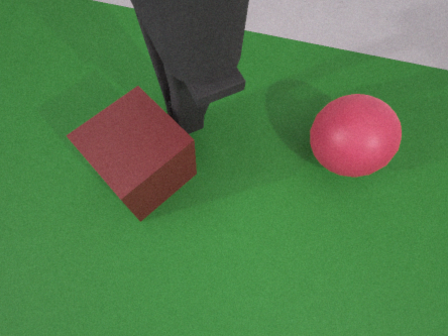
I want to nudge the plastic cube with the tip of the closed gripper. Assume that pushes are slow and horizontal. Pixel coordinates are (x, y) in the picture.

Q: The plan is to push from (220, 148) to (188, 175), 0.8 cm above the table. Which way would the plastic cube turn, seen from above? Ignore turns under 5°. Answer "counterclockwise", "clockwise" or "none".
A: clockwise
